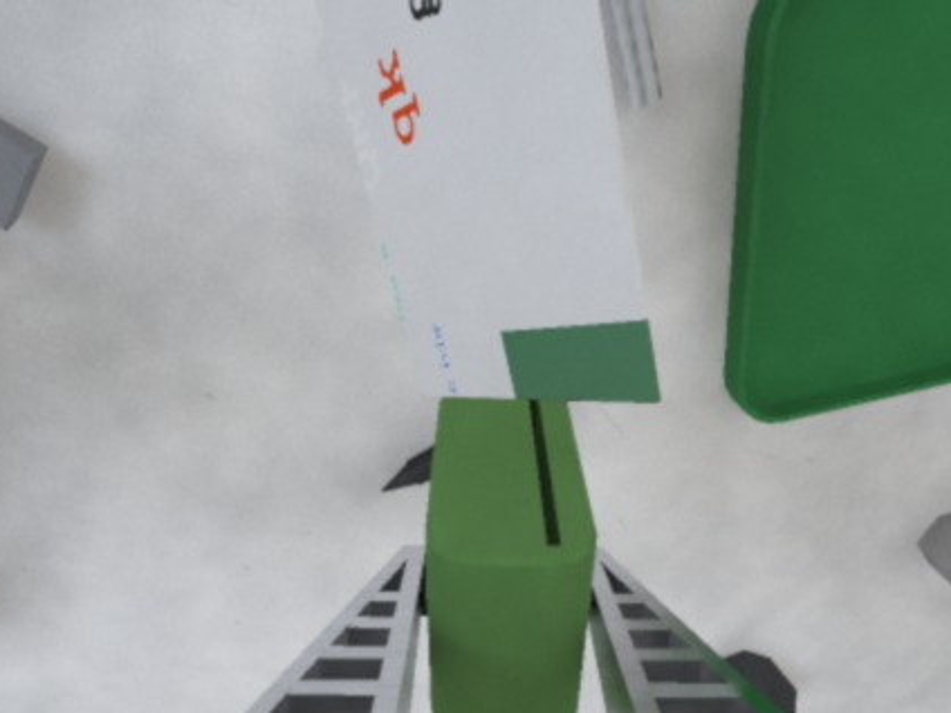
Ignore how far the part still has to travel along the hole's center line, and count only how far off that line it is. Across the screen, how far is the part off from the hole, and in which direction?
3.9 mm to the left
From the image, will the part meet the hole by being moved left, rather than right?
No
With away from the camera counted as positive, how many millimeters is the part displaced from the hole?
-11.7 mm
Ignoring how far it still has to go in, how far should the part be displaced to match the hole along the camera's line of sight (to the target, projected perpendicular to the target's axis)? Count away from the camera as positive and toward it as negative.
+11.7 mm
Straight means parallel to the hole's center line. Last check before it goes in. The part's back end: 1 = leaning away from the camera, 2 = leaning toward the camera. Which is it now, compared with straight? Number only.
1
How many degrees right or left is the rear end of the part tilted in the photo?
15° left.
